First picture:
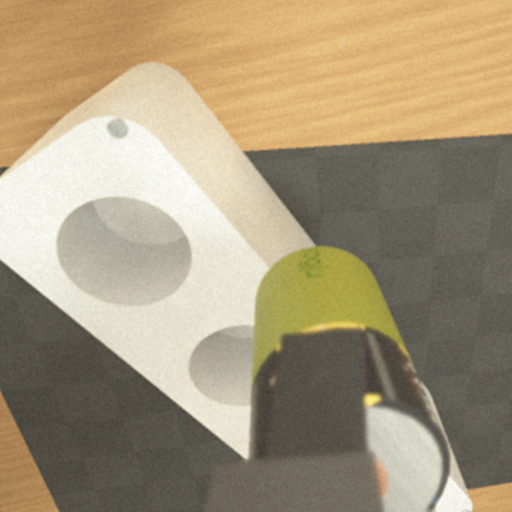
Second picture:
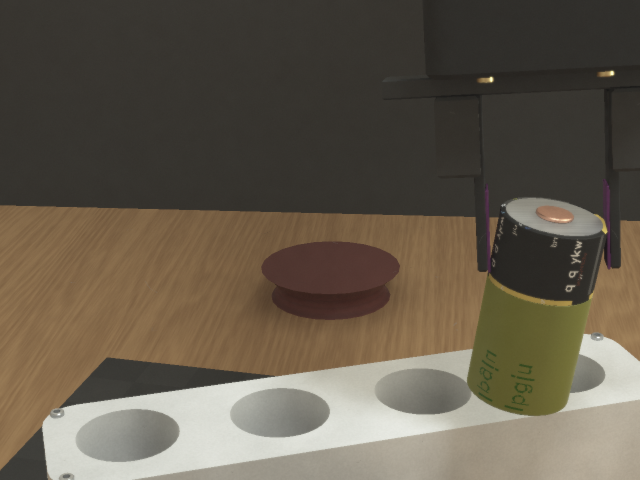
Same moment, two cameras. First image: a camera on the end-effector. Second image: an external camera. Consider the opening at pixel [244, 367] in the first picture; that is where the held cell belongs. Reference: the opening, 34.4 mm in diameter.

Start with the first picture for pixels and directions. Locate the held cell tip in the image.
[318, 303]

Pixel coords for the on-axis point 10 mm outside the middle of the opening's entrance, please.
[243, 390]

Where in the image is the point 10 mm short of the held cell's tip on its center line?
[321, 322]

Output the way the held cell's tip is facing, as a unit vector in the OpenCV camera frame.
[-0.15, -0.38, 0.91]

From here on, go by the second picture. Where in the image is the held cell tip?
[516, 389]

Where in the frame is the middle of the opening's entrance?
[422, 390]

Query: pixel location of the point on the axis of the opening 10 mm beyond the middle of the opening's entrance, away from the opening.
[423, 365]

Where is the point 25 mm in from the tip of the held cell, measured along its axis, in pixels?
[531, 321]

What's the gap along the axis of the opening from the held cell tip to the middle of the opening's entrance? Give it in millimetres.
17 mm

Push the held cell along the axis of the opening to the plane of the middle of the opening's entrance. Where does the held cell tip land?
[514, 435]

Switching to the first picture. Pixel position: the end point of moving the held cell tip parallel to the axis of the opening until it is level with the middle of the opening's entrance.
[312, 269]

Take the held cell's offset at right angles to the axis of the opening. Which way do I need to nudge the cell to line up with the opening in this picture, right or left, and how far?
Left, 22 mm

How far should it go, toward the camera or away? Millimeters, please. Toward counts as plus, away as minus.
-36 mm

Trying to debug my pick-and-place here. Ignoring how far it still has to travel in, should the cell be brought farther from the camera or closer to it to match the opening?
Farther

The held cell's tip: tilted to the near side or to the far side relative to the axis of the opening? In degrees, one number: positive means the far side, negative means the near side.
8

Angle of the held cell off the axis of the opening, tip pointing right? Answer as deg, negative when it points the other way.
0
